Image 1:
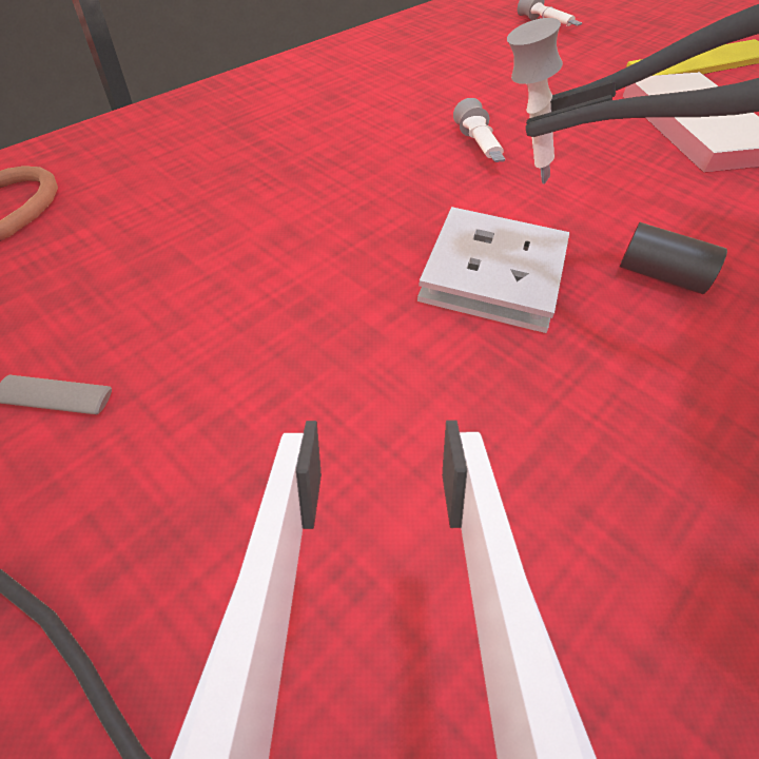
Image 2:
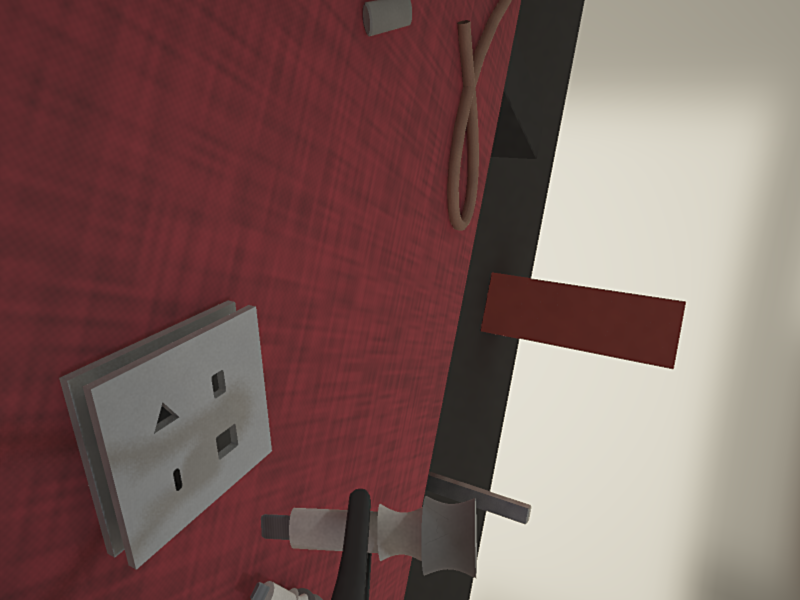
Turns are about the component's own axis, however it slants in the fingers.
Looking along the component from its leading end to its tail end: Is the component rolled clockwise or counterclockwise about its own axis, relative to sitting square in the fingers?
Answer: Counterclockwise
